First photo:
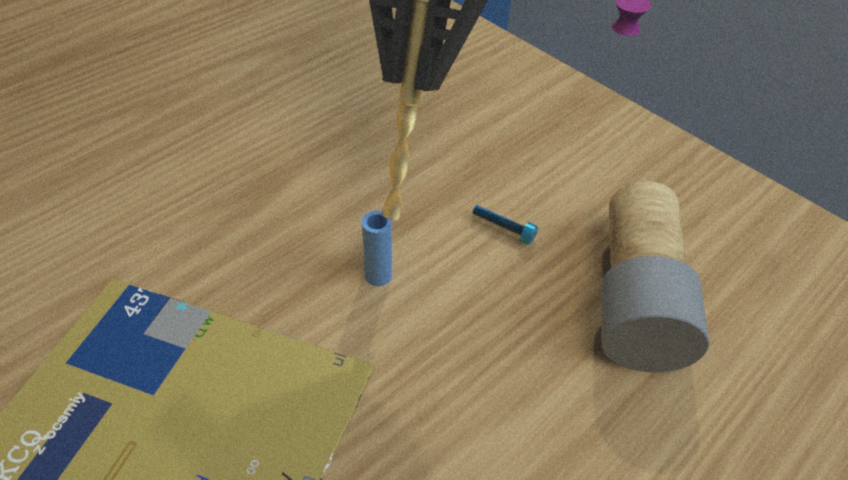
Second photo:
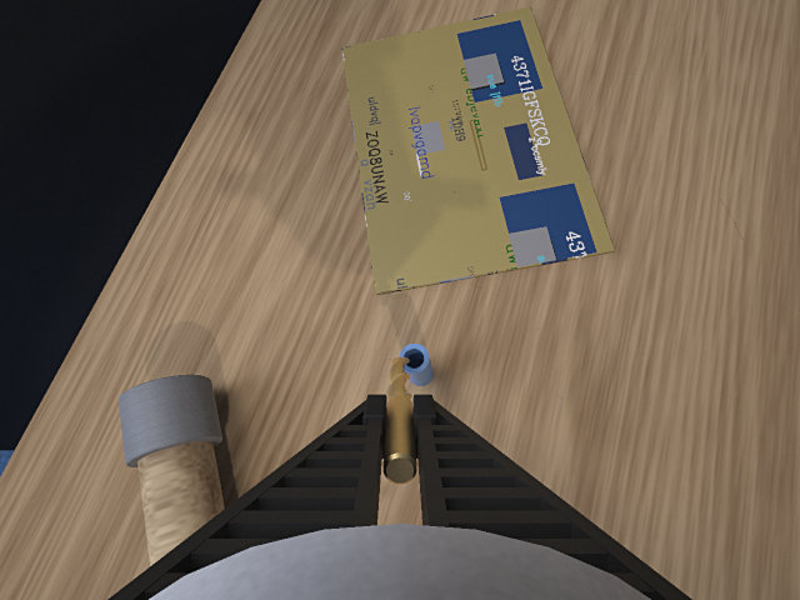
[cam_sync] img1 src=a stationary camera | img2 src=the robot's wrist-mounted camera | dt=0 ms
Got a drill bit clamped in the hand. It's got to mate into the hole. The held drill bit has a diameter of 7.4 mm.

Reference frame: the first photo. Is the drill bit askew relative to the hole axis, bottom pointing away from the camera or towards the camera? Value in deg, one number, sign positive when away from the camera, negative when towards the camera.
-28
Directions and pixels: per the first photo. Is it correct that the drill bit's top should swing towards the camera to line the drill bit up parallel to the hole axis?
yes
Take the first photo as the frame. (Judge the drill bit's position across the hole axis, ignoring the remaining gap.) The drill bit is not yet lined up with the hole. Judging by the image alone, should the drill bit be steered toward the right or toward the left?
Toward the left
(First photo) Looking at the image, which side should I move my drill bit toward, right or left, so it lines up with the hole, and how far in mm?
Left, 5 mm
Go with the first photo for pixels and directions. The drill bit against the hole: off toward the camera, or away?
toward the camera
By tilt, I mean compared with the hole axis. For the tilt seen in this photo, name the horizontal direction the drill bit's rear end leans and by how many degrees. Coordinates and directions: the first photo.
Right, 9°
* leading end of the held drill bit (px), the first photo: x=390, y=217
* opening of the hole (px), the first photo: x=376, y=221
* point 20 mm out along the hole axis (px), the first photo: x=375, y=184
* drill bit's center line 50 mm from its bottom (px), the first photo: x=411, y=86
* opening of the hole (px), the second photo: x=414, y=358
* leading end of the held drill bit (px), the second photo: x=400, y=361
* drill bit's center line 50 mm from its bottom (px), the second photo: x=400, y=414
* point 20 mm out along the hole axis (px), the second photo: x=409, y=346
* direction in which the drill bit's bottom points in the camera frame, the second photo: [0.00, -0.17, 0.99]
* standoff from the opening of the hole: 3 mm
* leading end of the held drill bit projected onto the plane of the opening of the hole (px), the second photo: x=401, y=362
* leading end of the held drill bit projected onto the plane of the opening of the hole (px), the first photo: x=390, y=223
